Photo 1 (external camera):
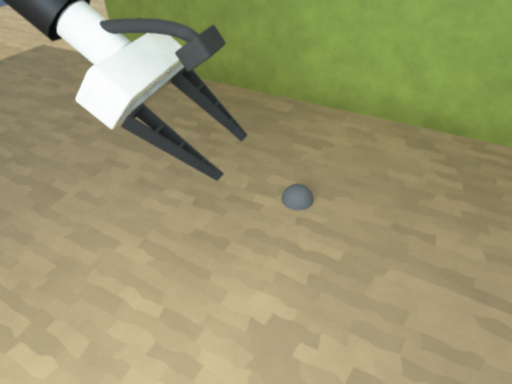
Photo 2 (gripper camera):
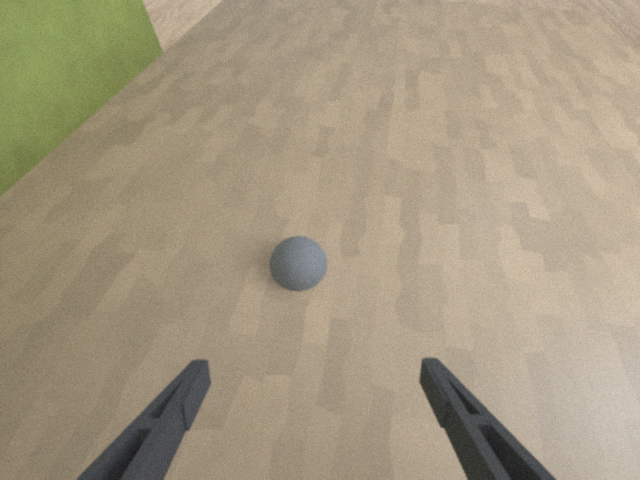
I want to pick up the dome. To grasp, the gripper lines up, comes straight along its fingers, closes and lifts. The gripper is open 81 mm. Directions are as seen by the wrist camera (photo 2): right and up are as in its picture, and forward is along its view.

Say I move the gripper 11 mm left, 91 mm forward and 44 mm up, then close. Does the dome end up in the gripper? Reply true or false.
true
